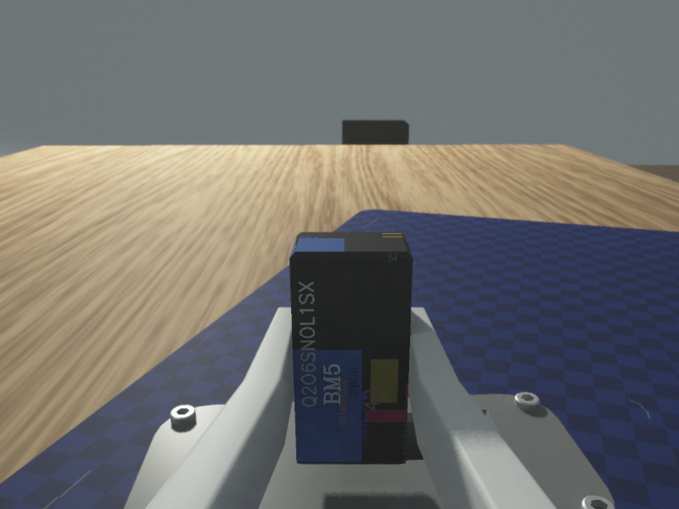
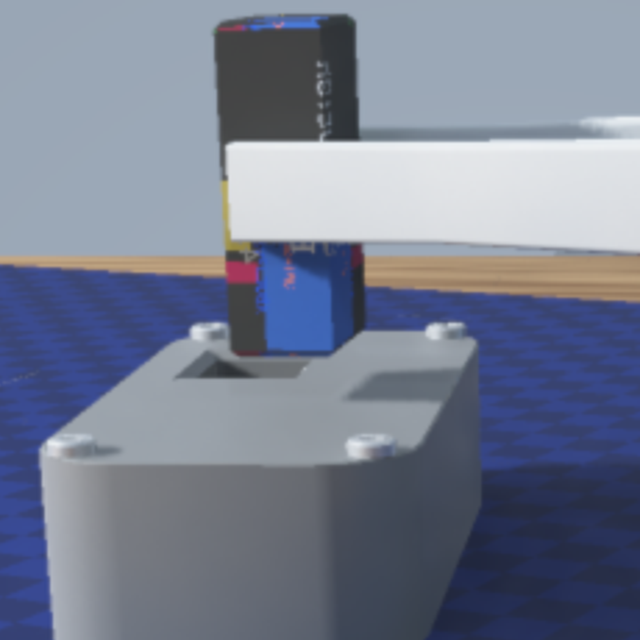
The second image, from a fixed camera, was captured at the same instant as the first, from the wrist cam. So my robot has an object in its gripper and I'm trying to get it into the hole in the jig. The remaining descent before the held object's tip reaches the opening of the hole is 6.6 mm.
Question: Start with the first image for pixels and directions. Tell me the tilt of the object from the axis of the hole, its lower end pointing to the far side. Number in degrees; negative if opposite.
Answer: 0
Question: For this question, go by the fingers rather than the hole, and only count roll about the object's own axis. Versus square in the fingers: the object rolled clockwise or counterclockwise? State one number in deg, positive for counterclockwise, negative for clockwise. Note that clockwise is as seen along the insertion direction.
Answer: 0
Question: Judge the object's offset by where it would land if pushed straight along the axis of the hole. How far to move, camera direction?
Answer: 15.4 mm away from the camera.
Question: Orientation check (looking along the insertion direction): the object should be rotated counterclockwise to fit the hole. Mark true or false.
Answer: True
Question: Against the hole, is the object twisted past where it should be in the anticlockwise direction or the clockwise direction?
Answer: clockwise
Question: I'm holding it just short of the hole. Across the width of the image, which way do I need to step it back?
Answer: To the right.
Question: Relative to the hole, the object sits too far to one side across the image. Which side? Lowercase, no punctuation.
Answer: left
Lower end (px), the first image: (351, 444)
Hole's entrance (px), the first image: (445, 433)
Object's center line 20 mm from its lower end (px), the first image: (351, 357)
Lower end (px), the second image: (300, 345)
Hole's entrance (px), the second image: (250, 363)
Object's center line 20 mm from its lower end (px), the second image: (294, 198)
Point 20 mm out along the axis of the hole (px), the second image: (243, 226)
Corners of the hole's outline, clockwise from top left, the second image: (185, 377), (215, 350), (311, 350), (286, 376)
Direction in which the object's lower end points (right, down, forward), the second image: [0.02, 0.95, 0.30]
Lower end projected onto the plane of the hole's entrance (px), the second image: (302, 392)
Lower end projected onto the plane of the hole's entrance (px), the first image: (351, 471)
